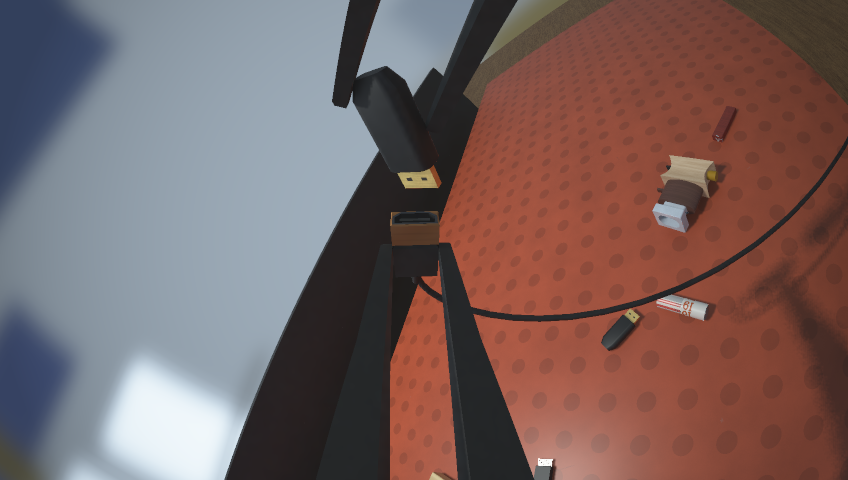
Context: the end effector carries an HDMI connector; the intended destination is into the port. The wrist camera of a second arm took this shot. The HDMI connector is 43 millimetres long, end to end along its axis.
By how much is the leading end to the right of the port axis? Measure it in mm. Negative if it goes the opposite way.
3.6
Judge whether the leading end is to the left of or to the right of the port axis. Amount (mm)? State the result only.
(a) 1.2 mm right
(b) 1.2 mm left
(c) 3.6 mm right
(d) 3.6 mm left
c
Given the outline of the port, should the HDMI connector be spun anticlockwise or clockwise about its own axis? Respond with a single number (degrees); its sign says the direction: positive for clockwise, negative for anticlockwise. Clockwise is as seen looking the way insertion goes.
-31
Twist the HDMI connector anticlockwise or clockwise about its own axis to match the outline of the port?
Anticlockwise
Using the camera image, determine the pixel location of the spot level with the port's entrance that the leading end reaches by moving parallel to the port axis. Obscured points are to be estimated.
[424, 211]
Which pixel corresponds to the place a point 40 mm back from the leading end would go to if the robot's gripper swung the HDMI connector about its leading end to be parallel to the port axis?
[424, 71]
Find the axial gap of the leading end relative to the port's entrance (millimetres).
12.3 mm
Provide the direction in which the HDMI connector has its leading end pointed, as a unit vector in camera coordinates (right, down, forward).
[0.37, 0.67, 0.64]
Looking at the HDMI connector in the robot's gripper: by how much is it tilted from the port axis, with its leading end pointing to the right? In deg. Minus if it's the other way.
22
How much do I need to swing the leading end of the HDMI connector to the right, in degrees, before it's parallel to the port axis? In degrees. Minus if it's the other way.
-22
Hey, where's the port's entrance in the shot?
[414, 217]
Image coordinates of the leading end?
[424, 184]
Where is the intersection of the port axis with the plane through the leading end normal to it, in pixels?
[414, 190]
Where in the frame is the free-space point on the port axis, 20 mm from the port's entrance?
[413, 171]
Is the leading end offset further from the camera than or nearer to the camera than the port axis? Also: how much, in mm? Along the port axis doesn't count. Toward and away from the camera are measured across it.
Further, 3.4 mm
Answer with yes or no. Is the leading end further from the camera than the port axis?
Yes
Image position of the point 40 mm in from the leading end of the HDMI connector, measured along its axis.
[373, 81]
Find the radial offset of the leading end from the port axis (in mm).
4.9 mm
